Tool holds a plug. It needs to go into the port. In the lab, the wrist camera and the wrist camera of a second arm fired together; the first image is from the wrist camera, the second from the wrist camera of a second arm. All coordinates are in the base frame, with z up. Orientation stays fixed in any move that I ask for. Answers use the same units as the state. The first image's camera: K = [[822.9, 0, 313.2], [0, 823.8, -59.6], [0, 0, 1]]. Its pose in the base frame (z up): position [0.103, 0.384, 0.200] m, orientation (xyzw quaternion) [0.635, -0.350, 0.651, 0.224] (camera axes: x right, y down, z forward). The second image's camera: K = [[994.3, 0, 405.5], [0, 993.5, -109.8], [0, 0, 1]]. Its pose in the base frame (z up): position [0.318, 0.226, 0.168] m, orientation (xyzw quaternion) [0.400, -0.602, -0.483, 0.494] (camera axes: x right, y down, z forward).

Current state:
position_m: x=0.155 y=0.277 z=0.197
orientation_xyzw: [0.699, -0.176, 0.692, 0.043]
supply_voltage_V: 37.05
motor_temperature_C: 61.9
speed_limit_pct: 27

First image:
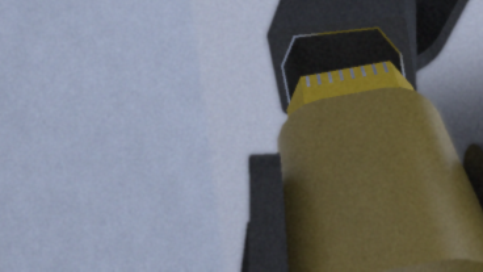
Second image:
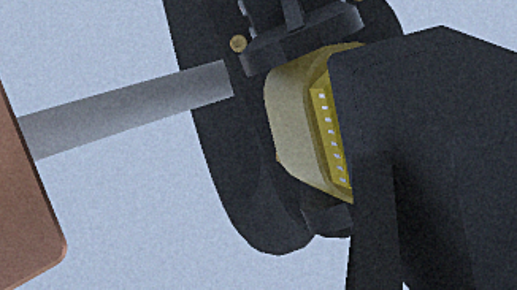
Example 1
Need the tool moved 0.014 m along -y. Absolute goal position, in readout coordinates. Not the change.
x=0.155 y=0.263 z=0.197
